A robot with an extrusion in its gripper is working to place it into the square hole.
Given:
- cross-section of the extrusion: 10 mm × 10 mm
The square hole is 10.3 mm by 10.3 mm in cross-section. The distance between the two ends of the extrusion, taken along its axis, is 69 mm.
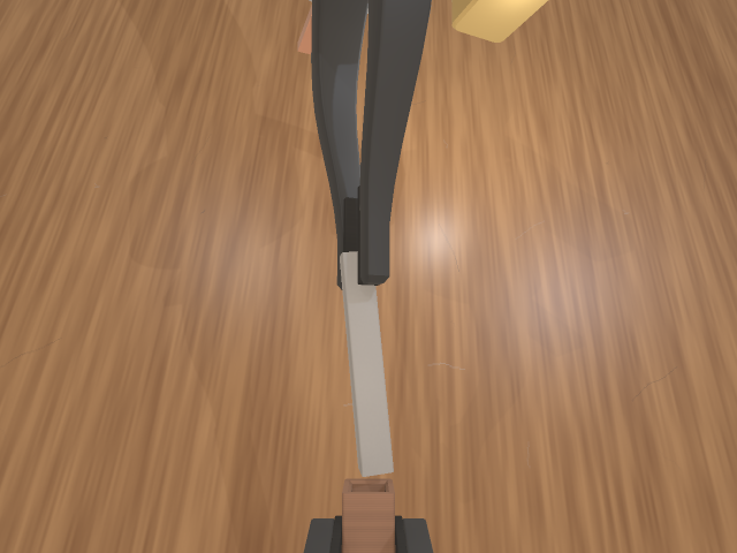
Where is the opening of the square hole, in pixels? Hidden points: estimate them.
[368, 485]

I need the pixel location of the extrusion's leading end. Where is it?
[375, 469]

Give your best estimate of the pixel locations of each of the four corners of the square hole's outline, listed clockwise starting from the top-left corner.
[352, 480], [384, 480], [385, 490], [351, 490]

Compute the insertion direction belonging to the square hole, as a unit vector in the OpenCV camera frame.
[0.00, 0.98, -0.18]

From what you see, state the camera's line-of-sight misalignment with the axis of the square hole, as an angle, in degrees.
75°

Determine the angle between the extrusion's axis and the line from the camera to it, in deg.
72°

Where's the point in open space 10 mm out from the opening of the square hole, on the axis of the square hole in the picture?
[368, 451]

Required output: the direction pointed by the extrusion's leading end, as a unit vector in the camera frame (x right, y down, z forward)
[0.09, 0.99, -0.10]

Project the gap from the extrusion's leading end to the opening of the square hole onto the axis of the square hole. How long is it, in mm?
3.8 mm

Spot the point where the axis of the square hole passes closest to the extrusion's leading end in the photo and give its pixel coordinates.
[368, 472]

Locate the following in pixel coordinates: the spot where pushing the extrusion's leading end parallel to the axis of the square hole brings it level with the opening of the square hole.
[375, 482]

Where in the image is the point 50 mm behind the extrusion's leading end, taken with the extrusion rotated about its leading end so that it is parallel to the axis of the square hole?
[375, 312]

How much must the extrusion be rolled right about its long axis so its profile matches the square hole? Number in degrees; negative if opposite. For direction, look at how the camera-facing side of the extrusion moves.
-9

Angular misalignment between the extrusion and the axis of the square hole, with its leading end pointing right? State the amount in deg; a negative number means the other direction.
5

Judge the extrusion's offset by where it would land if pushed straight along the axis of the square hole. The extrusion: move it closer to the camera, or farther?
Closer

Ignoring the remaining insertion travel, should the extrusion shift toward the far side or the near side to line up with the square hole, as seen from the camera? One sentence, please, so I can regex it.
It should shift toward the near side.

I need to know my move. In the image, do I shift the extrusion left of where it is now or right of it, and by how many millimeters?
Left of it, 2.2 mm

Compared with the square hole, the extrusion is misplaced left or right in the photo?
Right

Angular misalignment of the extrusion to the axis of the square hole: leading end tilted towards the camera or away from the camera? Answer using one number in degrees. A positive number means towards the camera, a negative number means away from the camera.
-5

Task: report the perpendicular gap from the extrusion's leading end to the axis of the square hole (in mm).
4.3 mm
